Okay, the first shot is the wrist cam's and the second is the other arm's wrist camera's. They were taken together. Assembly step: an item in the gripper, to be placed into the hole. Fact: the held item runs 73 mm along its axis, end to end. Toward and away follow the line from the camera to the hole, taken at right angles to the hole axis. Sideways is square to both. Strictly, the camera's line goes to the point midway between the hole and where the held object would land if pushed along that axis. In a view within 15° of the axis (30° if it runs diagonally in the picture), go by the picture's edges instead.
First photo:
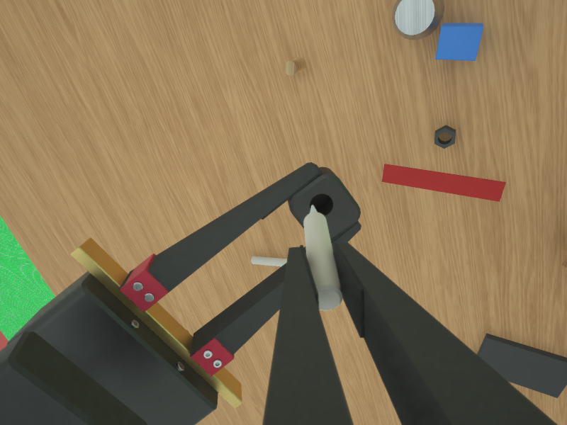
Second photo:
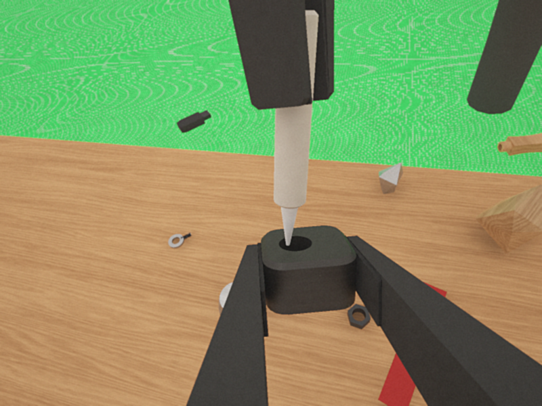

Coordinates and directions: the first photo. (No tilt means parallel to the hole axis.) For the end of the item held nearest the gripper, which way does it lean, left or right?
left
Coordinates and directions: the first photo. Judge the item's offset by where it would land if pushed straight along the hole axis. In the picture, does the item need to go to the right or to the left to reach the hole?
It needs to go to the right.
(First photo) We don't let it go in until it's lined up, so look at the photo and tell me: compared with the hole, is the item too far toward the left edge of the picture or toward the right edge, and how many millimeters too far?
Toward the left edge, 4 mm
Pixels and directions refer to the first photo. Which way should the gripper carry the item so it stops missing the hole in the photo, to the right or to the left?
It should carry it to the right.
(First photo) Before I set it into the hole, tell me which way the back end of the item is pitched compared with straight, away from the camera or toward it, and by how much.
Away from the camera by 5.1°
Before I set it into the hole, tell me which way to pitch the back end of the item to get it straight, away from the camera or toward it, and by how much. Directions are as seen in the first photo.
Toward the camera by 5.1°
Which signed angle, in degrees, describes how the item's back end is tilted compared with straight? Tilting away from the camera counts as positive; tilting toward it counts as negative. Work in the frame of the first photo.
+5.1°
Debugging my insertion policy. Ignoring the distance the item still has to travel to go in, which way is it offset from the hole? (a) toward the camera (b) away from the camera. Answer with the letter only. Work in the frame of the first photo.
a
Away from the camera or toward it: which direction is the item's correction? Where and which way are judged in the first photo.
Away from the camera.
